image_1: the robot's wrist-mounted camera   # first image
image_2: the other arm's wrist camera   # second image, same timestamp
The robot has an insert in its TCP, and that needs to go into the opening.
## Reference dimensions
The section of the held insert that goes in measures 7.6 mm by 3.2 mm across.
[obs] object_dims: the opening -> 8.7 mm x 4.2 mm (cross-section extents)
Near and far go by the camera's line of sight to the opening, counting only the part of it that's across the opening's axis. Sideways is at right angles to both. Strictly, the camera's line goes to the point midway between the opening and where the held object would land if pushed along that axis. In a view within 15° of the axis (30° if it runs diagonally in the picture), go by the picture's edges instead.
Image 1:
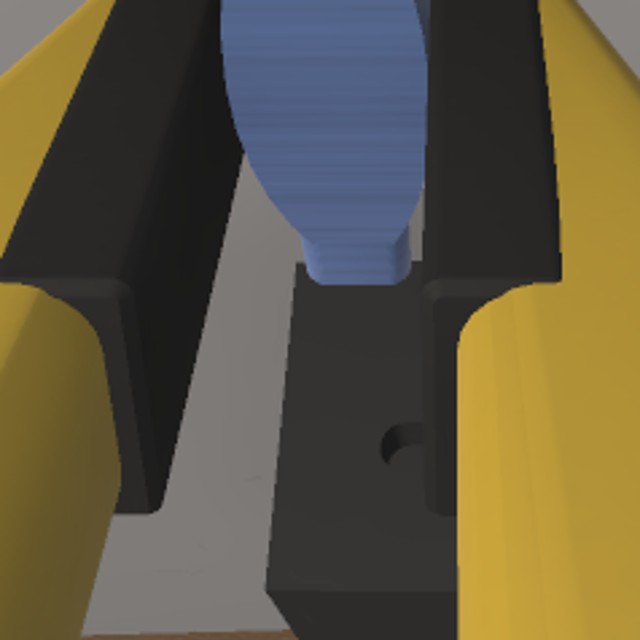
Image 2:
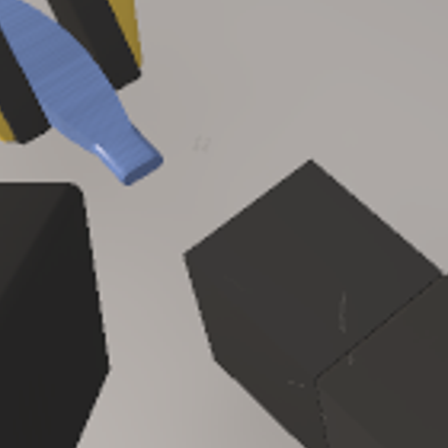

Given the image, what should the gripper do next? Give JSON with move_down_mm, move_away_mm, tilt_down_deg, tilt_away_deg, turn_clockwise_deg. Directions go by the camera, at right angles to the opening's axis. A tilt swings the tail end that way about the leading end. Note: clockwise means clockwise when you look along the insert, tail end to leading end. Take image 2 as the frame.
{"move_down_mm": -4.1, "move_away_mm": -2.7, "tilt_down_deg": 4, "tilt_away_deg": -1, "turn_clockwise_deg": 1}
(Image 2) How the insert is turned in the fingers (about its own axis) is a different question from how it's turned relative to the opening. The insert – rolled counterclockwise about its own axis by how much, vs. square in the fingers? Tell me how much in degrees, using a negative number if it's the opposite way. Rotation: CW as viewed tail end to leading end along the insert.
0
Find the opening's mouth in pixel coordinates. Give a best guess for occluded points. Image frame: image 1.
(430, 447)
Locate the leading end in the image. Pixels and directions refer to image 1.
(359, 266)
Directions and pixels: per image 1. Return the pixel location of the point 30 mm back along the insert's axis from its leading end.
(328, 21)
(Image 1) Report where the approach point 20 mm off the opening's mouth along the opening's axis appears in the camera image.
(407, 353)
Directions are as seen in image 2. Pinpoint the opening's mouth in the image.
(266, 245)
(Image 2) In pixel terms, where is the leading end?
(143, 170)
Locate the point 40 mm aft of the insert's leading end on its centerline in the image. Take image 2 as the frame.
(7, 23)
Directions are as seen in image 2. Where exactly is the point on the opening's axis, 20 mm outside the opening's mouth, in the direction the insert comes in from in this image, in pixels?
(180, 167)
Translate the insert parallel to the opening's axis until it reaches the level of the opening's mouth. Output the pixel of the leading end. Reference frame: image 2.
(253, 272)
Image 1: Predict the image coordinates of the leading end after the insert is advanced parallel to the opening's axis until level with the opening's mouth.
(397, 402)
